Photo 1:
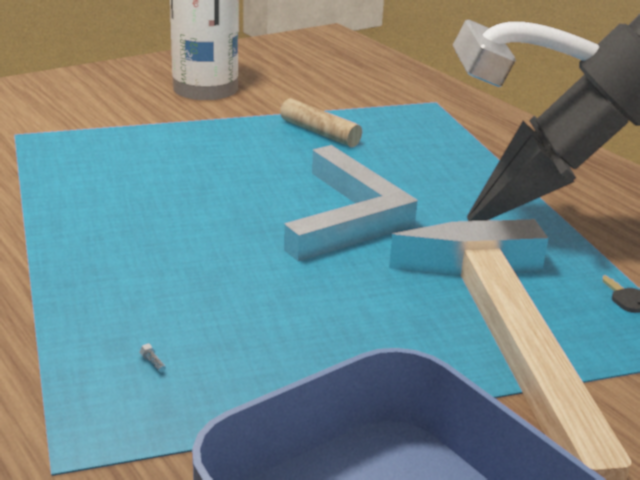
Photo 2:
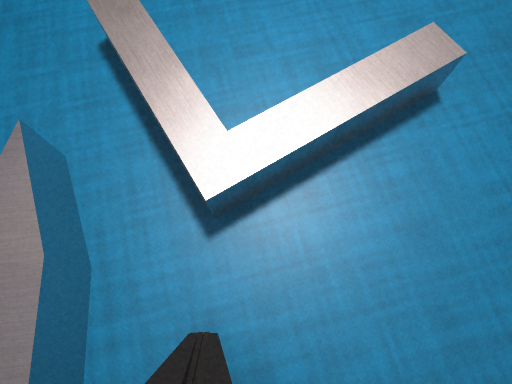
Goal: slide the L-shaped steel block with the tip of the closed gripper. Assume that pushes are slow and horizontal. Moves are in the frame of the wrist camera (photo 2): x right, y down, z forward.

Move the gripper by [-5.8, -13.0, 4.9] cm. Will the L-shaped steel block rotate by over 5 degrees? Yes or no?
No
